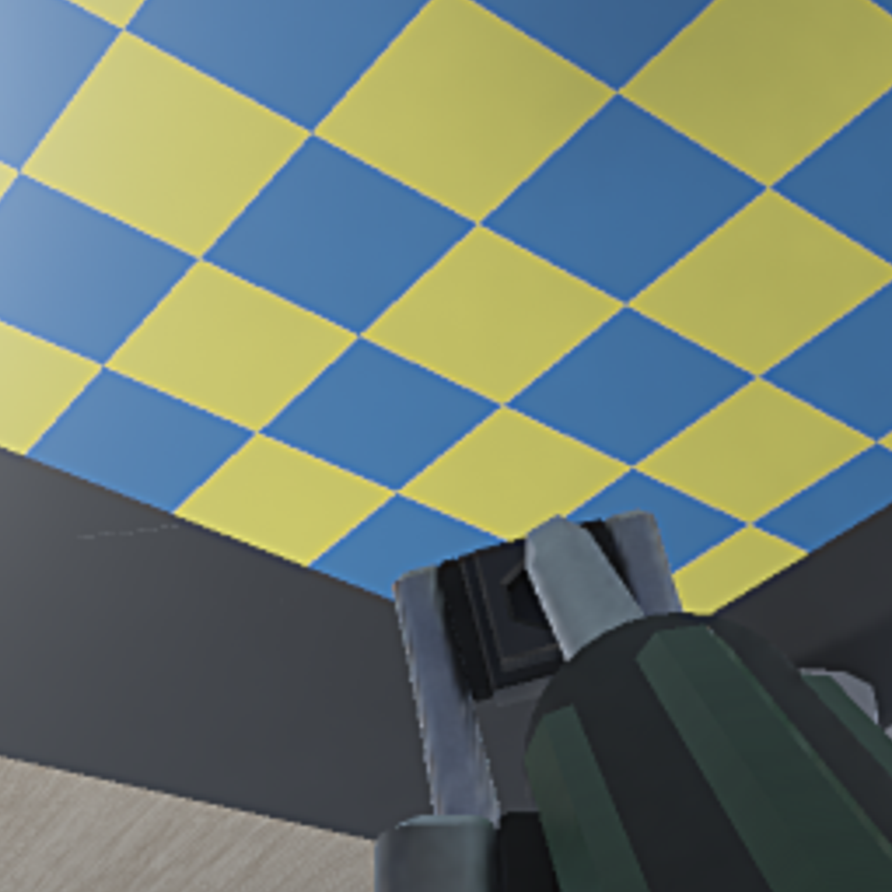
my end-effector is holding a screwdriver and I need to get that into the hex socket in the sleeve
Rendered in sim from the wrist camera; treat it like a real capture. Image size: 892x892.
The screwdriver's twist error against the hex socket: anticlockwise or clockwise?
The twist error is clockwise.
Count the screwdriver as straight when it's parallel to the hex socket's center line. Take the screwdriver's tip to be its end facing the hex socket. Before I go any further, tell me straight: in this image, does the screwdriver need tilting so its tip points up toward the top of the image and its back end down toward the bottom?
No
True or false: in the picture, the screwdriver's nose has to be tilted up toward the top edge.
False
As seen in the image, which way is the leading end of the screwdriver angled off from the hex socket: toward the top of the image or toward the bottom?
top
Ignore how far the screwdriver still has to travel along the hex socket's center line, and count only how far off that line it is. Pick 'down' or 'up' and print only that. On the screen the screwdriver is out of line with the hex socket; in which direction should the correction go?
up
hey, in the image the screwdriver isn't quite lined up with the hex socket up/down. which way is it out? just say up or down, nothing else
down
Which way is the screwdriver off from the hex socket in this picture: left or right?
right
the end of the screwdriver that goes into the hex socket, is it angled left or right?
left
